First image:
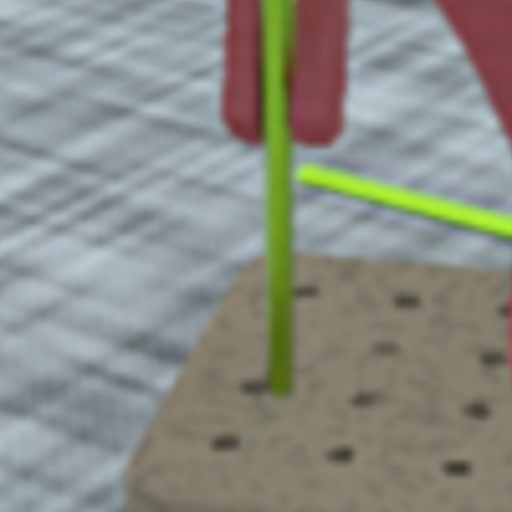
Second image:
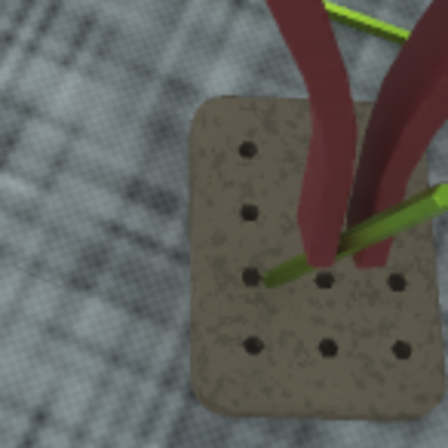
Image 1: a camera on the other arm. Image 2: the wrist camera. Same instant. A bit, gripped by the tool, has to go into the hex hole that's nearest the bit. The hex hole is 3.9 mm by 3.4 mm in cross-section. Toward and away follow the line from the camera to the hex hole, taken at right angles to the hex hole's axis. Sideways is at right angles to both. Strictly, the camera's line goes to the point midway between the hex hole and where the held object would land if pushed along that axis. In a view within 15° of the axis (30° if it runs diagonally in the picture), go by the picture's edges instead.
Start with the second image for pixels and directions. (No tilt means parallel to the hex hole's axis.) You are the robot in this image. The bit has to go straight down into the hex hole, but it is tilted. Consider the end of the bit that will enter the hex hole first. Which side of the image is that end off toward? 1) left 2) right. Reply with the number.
1
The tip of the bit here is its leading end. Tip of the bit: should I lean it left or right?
Right.
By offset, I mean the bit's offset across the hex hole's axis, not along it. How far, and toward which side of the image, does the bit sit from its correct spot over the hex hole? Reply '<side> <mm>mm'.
right 3.2mm
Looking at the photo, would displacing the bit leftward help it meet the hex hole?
Yes
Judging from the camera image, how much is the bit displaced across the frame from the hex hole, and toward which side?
3.2 mm toward the right
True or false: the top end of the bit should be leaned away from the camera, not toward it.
True
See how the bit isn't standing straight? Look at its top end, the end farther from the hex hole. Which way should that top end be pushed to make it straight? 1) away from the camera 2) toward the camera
1
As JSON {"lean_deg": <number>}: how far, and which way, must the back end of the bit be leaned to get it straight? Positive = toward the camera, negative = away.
{"lean_deg": -7.7}
